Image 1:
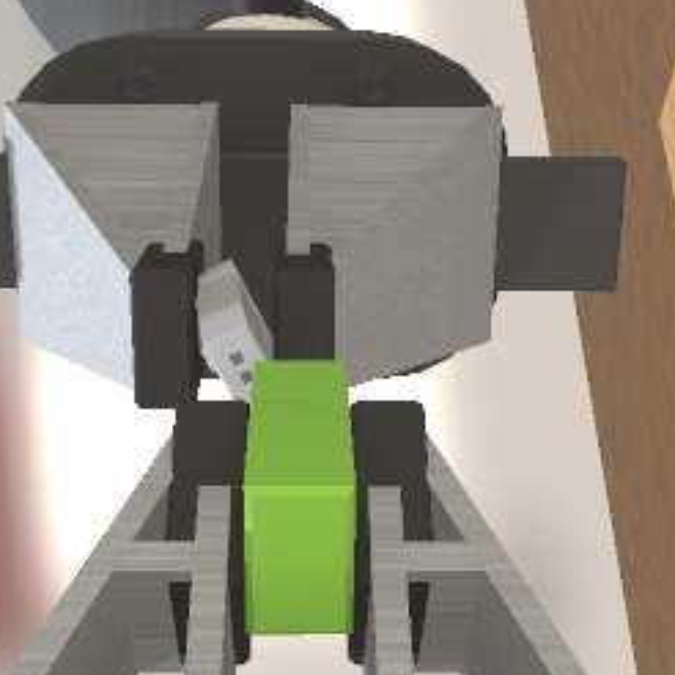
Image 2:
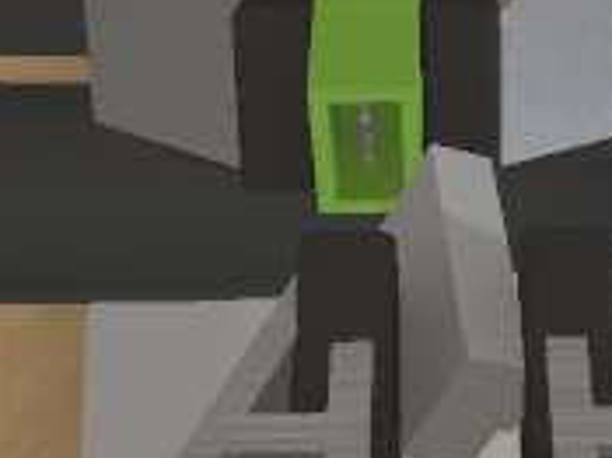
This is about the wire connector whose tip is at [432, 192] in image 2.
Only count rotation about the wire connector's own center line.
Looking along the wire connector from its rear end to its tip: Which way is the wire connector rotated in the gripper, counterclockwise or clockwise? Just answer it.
Clockwise
